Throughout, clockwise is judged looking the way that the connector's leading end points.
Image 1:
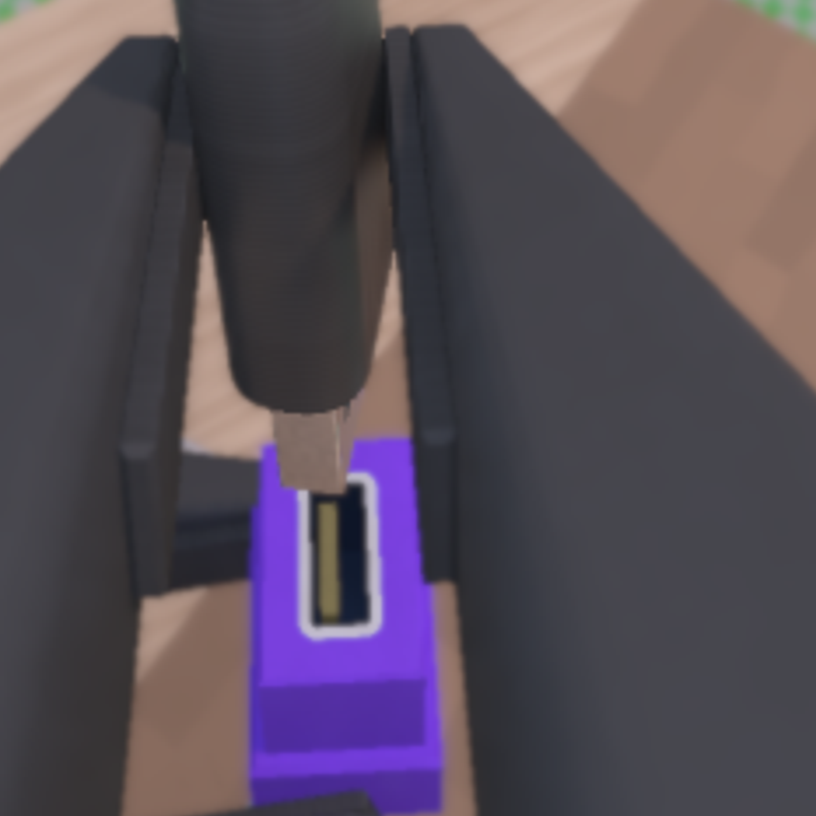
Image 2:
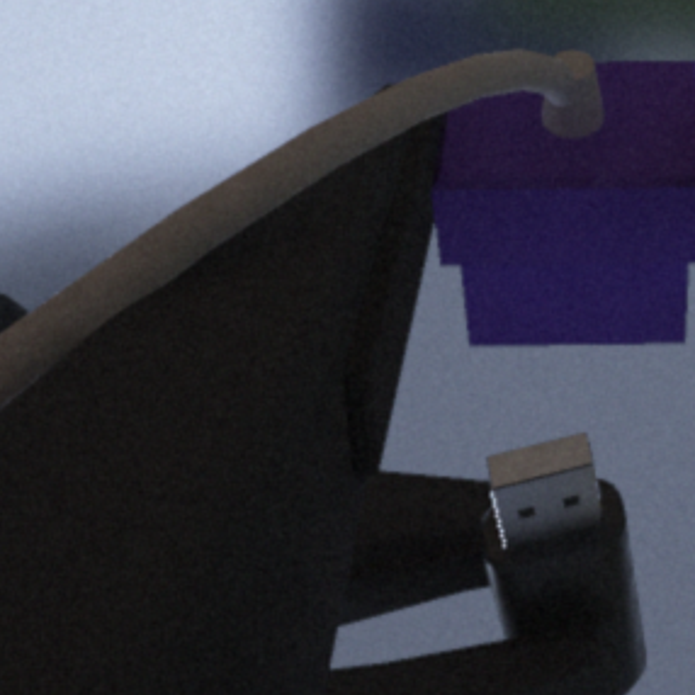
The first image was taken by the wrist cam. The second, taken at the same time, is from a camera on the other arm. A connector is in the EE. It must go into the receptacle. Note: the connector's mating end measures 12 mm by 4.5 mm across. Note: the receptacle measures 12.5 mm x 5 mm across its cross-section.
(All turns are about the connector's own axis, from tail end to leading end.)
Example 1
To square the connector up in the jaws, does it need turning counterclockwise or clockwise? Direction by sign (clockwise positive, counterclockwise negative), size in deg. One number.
-12
